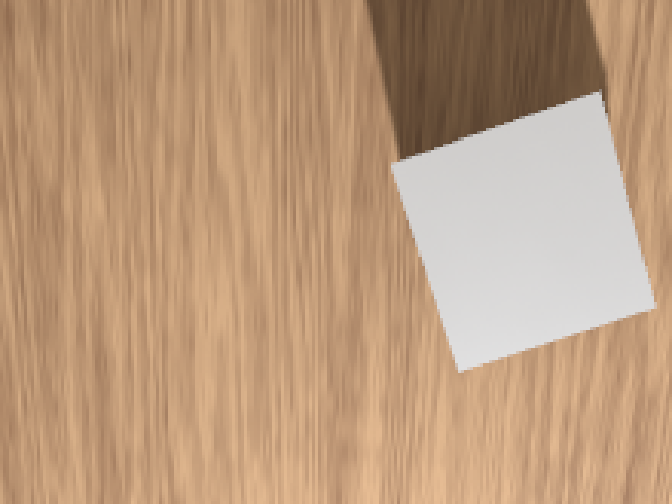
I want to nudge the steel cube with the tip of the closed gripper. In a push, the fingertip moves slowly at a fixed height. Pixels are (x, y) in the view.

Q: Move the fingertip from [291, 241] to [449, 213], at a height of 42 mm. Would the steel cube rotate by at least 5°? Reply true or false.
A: true
